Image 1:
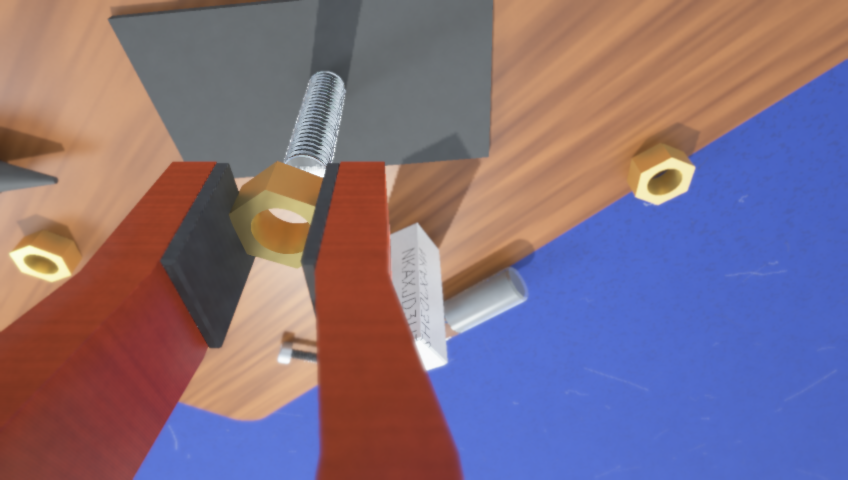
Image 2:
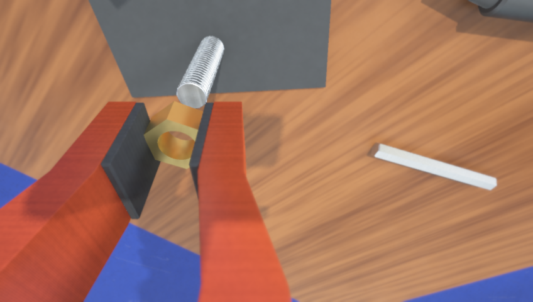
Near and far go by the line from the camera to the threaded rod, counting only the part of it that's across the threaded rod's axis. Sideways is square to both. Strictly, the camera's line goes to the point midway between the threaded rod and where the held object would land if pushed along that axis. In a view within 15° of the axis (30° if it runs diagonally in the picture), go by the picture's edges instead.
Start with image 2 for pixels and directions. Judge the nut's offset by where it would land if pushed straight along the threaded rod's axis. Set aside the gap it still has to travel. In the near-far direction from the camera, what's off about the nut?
It's too far from the camera.
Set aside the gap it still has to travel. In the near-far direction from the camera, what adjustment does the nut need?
Move it nearer the camera.
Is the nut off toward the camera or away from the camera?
away from the camera
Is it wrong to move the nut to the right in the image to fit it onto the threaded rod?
Yes
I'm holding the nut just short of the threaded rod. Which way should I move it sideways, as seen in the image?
Left.
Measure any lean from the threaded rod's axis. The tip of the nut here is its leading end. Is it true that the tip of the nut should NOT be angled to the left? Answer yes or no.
yes
